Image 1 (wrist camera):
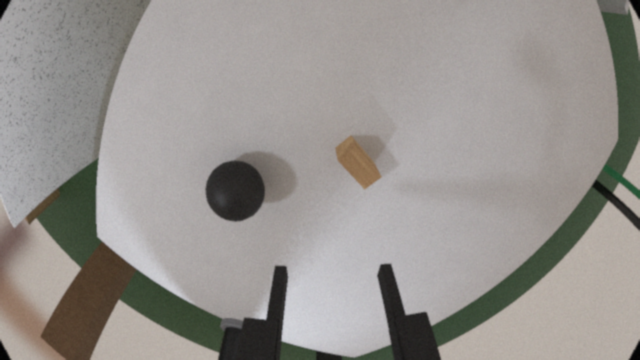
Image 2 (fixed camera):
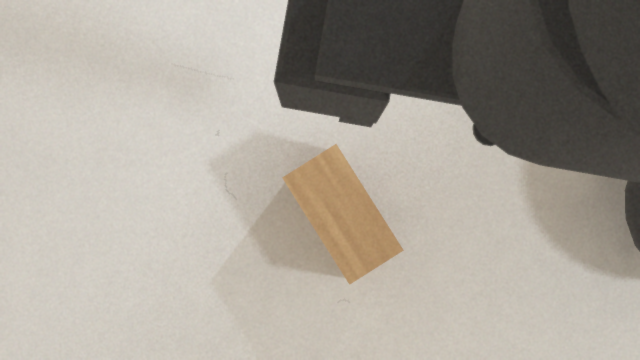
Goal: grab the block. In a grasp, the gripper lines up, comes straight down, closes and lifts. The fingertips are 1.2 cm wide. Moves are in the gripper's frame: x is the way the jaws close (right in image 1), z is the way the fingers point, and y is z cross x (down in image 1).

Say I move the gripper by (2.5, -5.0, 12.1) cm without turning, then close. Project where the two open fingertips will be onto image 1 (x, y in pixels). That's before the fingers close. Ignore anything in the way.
(322, 136) and (381, 138)

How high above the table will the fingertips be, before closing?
1.1 cm

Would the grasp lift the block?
No

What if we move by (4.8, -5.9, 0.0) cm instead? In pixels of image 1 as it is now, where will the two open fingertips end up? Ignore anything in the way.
(372, 196) and (468, 193)

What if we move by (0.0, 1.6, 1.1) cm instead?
(291, 271) and (371, 269)

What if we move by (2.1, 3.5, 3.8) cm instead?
(318, 260) and (384, 257)

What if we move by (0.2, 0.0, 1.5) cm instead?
(292, 253) and (376, 252)
